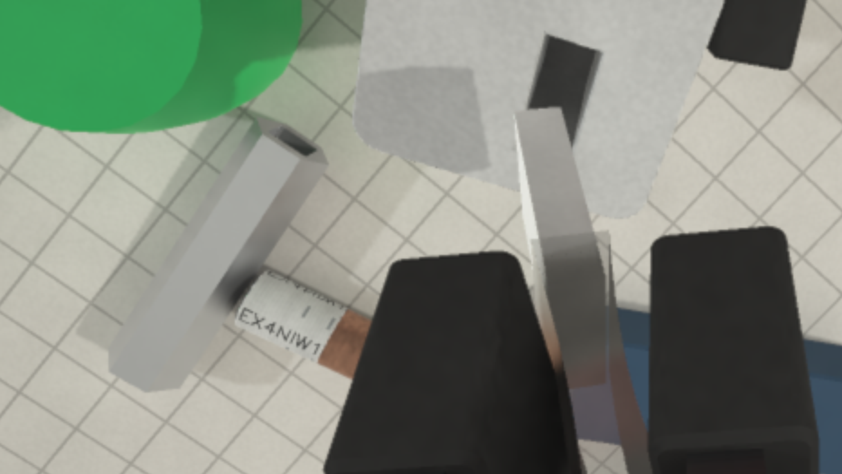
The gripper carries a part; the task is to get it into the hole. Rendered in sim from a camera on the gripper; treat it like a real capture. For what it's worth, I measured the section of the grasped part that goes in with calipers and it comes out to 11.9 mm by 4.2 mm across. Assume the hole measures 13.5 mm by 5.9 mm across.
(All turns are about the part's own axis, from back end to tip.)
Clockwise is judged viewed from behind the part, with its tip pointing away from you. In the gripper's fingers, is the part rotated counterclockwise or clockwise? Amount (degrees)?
clockwise, 10°

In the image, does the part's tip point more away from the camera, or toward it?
away
